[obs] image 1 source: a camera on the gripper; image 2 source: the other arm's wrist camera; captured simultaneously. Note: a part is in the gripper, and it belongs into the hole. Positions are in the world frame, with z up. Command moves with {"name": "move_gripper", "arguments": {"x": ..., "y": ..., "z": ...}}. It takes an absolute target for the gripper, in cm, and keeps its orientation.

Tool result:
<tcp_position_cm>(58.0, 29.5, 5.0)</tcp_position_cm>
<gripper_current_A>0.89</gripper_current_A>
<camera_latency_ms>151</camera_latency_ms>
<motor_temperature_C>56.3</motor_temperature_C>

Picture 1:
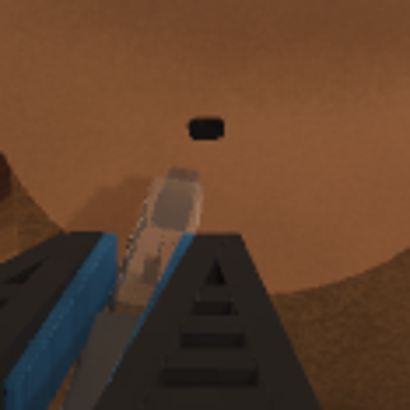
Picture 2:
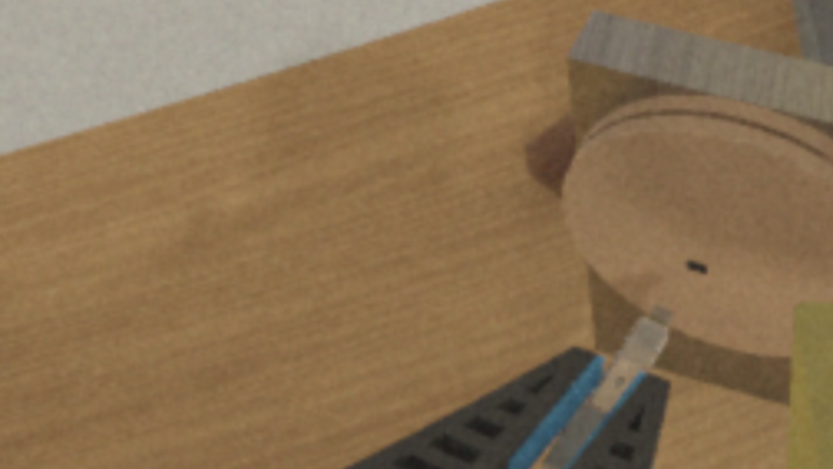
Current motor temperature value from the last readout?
56.3 C
